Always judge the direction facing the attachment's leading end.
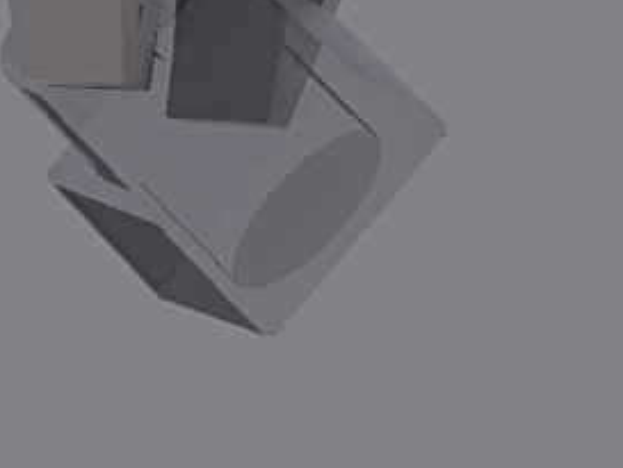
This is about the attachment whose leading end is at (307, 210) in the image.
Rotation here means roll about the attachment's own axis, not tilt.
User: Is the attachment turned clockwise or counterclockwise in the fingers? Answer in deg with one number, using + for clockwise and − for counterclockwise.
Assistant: 6
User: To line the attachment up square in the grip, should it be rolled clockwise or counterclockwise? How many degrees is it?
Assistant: counterclockwise, 6°
